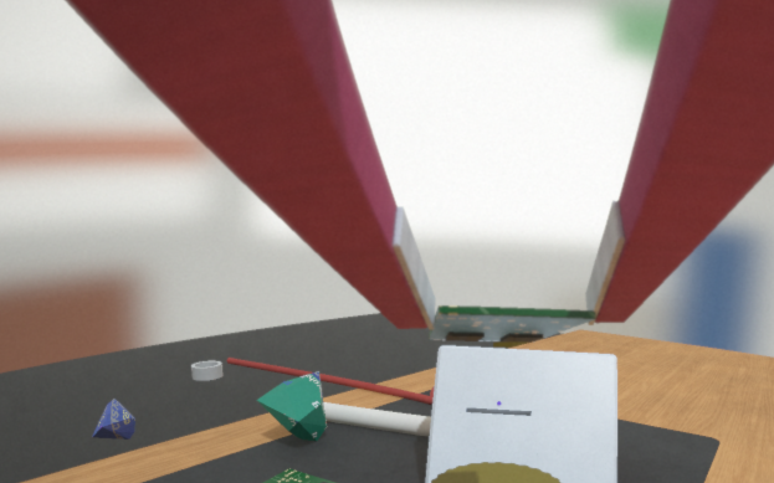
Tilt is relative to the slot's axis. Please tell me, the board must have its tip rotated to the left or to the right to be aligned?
To the right.
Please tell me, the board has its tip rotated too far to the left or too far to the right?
Too far to the left.
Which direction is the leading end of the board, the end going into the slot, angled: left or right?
left
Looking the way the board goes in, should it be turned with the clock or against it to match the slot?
With it
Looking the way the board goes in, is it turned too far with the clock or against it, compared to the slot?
Against it
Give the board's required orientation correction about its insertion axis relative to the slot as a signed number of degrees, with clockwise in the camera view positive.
5°
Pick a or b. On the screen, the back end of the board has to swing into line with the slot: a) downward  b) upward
b
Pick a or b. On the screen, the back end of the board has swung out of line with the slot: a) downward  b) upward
a
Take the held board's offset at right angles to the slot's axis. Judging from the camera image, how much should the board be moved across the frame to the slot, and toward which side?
2 mm toward the right
